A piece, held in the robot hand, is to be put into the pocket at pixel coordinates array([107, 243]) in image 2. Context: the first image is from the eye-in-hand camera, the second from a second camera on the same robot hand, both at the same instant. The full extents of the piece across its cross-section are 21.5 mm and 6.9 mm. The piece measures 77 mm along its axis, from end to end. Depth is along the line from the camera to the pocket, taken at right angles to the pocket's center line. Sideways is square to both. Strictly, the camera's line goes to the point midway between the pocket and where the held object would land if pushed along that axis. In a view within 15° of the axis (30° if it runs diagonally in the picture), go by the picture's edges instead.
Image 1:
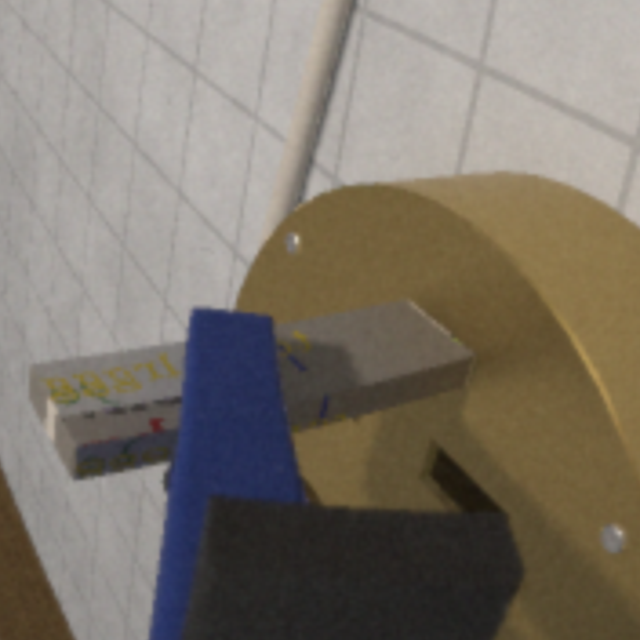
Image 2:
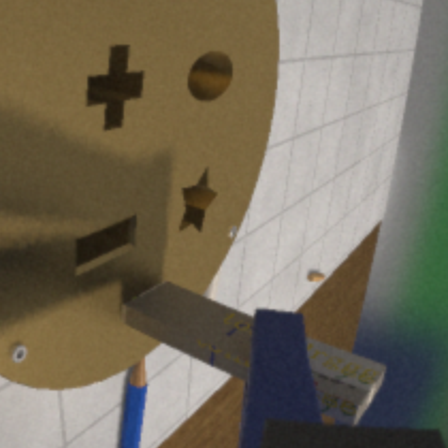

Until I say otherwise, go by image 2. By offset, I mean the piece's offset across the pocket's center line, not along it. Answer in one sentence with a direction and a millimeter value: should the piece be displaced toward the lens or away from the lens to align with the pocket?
It should be displaced 29.5 mm toward the lens.

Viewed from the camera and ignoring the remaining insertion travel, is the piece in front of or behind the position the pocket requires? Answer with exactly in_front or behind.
behind

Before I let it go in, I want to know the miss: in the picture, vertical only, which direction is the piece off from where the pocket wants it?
Down

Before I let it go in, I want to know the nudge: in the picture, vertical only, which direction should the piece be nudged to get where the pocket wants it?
Up

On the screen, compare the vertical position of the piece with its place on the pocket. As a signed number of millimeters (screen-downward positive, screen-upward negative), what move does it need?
-11.1 mm

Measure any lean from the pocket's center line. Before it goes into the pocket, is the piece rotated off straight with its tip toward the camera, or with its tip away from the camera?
It's rotated with its tip away from the camera.

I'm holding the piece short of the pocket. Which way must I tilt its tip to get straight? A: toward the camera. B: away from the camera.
A

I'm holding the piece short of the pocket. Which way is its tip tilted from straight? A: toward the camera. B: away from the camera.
B
